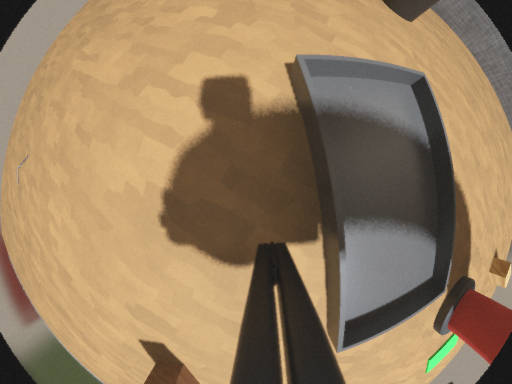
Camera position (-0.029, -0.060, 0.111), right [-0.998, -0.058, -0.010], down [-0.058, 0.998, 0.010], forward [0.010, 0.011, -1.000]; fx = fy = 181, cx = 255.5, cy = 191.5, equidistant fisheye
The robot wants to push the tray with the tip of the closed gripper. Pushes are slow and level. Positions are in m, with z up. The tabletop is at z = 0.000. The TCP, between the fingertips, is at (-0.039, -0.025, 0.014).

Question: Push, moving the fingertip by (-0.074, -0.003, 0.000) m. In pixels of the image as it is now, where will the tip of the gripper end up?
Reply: (380, 245)

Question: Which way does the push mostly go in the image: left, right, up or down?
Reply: right

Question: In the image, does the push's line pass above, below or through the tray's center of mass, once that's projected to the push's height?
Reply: Below it

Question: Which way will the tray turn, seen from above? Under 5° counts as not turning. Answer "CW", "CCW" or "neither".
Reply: CCW

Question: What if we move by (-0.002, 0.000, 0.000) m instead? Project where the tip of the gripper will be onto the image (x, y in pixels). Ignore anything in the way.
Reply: (275, 253)

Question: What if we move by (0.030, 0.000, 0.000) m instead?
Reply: (218, 249)

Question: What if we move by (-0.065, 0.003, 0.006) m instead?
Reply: (375, 258)
